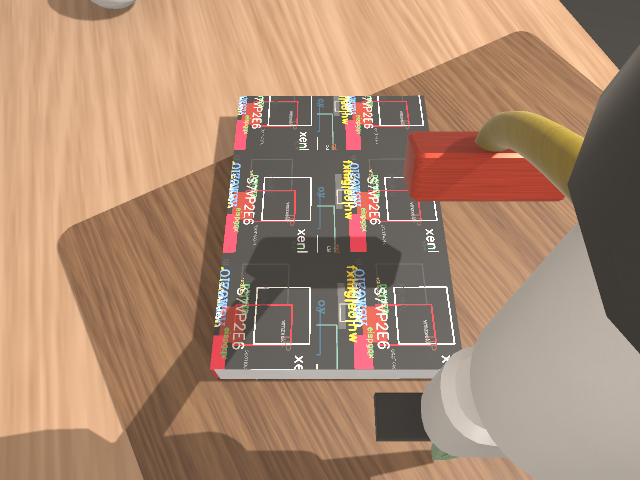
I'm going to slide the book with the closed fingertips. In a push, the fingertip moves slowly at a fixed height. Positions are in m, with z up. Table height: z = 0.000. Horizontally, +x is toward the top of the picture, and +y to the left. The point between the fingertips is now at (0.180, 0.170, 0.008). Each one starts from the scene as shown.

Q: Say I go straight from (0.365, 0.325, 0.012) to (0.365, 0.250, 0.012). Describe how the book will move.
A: It slides, and turns clockwise by about 15° (seen from above).

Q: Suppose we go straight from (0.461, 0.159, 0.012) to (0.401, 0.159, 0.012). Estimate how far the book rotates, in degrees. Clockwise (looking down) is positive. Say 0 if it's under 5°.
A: 7

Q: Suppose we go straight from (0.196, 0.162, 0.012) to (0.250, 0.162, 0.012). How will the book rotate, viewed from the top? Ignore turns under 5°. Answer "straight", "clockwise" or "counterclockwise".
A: counterclockwise

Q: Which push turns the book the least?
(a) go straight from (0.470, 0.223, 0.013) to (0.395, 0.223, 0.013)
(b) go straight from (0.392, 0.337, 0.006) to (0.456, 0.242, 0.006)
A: (a)

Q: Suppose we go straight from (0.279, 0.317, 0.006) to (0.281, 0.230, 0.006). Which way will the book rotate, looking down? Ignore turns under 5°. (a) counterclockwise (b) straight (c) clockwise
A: a

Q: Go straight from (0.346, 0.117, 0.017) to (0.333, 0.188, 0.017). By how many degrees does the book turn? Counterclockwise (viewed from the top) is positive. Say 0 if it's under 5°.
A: 0

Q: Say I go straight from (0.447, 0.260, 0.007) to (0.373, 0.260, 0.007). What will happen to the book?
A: It slides, and turns counterclockwise by about 10° (seen from above).

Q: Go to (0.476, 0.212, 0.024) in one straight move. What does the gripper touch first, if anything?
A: The book

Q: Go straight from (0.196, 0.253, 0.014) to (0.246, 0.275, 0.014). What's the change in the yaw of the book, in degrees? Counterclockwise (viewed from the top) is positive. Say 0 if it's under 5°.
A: -9

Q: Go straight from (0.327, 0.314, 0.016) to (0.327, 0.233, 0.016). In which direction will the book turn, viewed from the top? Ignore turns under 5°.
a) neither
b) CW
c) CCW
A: a
